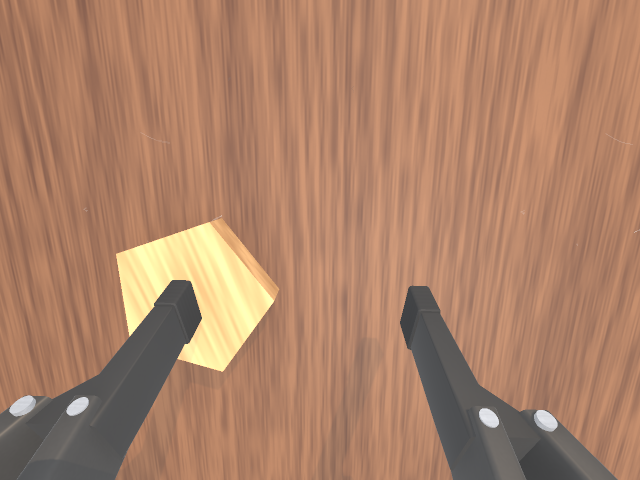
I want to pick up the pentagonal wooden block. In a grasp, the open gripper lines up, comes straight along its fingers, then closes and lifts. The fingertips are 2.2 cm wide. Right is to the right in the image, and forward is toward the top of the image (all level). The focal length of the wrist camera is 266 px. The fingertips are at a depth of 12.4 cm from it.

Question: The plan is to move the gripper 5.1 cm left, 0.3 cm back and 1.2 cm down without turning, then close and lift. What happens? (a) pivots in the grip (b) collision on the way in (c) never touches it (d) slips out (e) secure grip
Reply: e

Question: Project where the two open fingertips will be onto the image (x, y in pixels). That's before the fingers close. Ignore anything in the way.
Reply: [110, 296] and [296, 300]

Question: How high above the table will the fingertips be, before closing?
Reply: 1.1 cm
